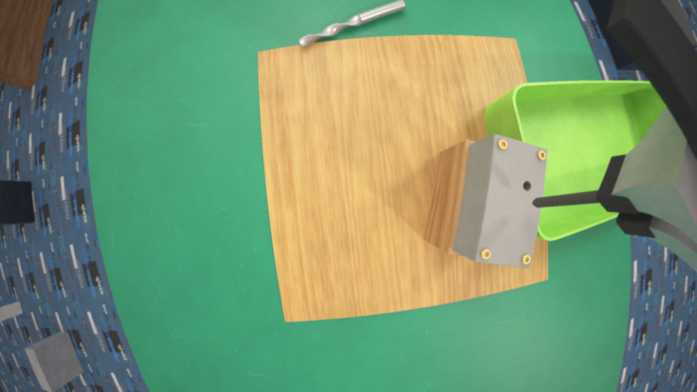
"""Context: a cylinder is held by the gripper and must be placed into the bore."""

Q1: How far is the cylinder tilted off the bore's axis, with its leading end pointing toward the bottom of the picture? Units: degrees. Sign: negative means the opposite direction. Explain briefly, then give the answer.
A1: Leading end at [534, 203]
30 mm back along its center line: [569, 199]
If it were straight, that would be at [567, 204]
The difference has a component of 4.7 px toward the top of the picture
At about 2.09 px/mm, that's 4.7 / 2.09 = 2.2 mm
Its back end leans asin(2.2 / 30) = 4° that way, so its leading end points toward the bottom of the picture
So: 4
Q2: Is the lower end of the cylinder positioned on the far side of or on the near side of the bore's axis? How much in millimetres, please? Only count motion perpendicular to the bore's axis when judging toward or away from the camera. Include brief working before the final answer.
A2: Leading end at [534, 203], bore at [527, 186]
Gap along the axis ≈ 13.1 mm
Pushed straight in, it lands at [522, 202]
Its miss has a component of 5.0 px to the near side
Scale that way ≈ 1.31 px/mm
Offset = 5.0 / 1.31 = 3.8 mm
So: near side, 3.8 mm
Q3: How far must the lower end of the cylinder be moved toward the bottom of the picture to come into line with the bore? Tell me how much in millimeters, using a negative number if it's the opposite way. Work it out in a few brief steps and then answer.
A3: Leading end at [534, 203], bore at [527, 186]
Gap along the axis ≈ 13.1 mm
Pushed straight in, it lands at [522, 202]
Its miss has a component of 16.4 px toward the bottom of the picture
Scale that way ≈ 1.66 px/mm
Offset = 16.4 / 1.66 = 9.9 mm
So: -9.9
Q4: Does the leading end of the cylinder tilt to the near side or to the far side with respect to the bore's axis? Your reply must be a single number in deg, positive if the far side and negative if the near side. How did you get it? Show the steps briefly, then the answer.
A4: If it were straight, the cylinder would be seen about 35° from end-on
It's seen about 38° from end-on
Its back end leans 38 - 35 = 3° to the far side, so its leading end points to the near side
So: -3
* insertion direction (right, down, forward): [0.00, 0.00, 1.00]
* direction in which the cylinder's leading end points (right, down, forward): [-0.05, 0.07, 1.00]
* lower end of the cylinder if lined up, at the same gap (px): [539, 185]
